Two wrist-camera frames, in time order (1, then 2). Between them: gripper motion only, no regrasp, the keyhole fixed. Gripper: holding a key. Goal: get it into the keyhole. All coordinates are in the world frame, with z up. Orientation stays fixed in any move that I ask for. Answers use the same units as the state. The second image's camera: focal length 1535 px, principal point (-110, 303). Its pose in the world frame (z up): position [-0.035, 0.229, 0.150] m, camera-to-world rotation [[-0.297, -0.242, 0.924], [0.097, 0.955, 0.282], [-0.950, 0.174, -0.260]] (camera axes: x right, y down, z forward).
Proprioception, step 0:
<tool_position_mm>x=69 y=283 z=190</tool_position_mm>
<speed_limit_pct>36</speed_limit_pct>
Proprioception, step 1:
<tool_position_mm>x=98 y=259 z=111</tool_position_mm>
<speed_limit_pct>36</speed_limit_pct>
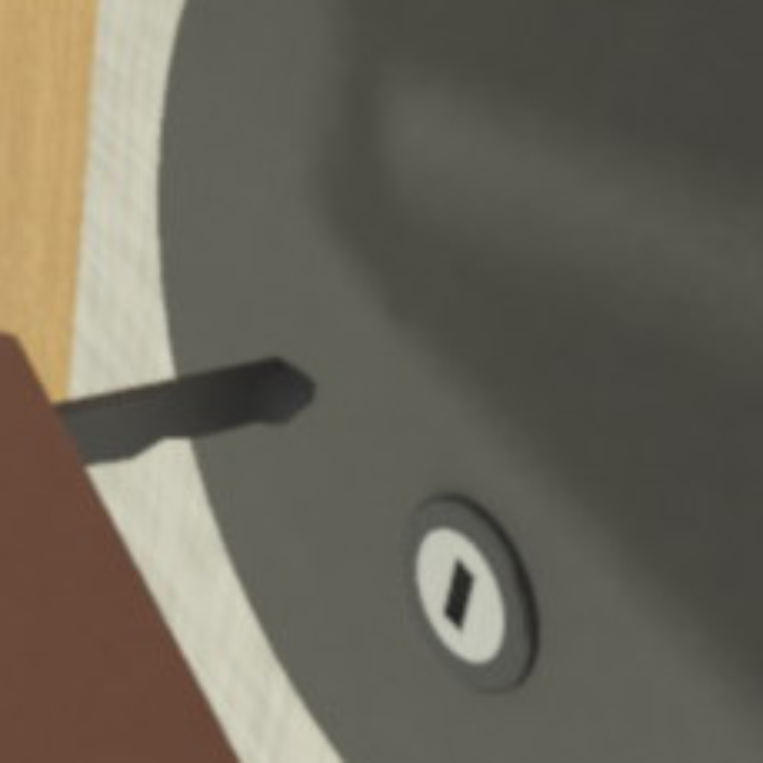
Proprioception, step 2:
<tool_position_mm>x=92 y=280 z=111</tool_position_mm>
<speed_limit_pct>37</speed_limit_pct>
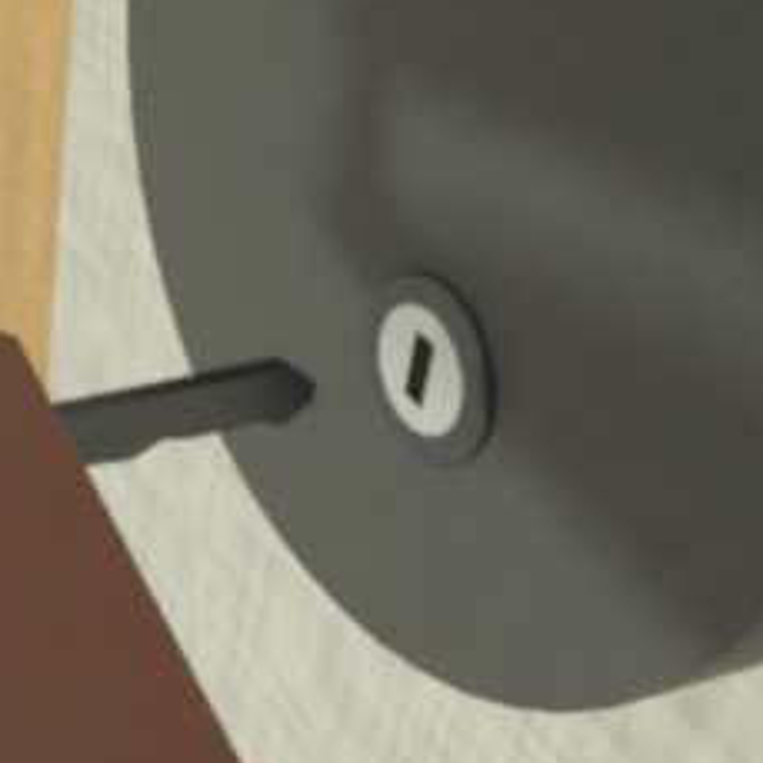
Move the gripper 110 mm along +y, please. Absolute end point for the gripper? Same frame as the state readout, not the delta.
x=92 y=390 z=111
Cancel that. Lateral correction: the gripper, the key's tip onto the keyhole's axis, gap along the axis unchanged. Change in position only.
x=-3 y=-1 z=0
